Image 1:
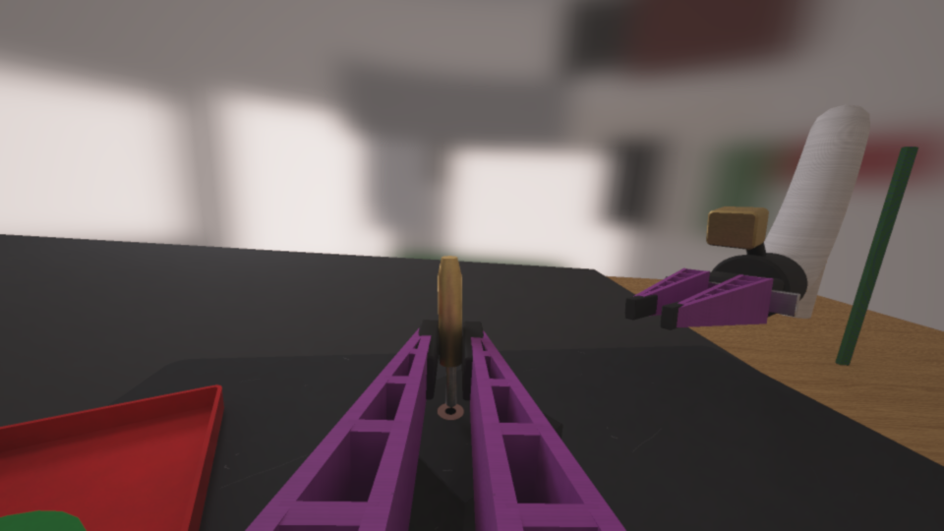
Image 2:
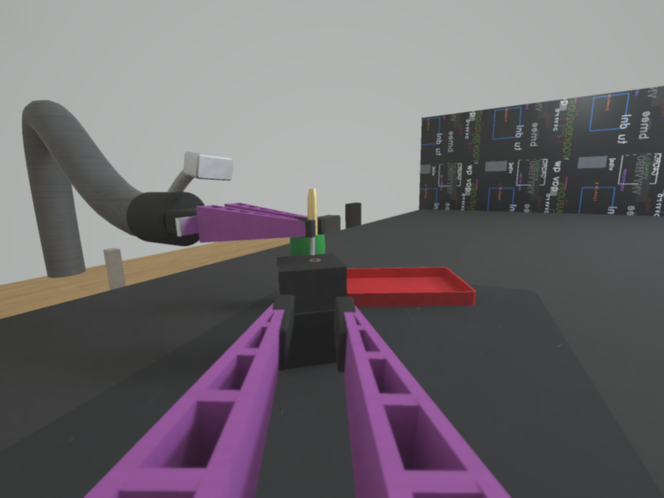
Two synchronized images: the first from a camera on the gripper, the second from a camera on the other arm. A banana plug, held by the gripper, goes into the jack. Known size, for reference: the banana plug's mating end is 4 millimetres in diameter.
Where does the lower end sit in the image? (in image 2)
(312, 255)
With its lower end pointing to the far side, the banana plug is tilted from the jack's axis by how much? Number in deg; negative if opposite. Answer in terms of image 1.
0
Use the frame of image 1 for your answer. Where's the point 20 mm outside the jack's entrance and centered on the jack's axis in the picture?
(452, 364)
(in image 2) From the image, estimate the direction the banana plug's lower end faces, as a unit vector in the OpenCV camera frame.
[0.00, 0.99, 0.14]
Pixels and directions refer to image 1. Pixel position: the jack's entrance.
(450, 411)
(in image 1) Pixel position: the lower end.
(451, 405)
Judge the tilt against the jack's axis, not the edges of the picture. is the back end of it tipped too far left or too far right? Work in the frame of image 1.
left
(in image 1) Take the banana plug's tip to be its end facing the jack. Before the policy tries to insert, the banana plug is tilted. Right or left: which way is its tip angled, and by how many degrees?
Right, 3 degrees
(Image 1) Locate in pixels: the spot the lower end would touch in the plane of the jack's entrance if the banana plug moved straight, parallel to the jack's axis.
(451, 414)
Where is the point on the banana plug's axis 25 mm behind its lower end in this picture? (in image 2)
(312, 226)
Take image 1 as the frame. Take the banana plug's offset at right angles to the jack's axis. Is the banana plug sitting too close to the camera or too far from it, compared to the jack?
Too close
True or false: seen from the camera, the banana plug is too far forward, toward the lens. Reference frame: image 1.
True
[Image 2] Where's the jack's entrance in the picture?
(315, 260)
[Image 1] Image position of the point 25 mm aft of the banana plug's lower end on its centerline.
(450, 343)
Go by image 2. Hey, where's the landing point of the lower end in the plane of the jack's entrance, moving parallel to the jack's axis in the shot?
(312, 259)
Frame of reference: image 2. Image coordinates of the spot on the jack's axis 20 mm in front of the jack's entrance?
(314, 237)
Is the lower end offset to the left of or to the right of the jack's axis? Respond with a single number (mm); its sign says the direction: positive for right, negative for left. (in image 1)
0.2
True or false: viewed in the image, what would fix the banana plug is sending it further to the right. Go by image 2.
True
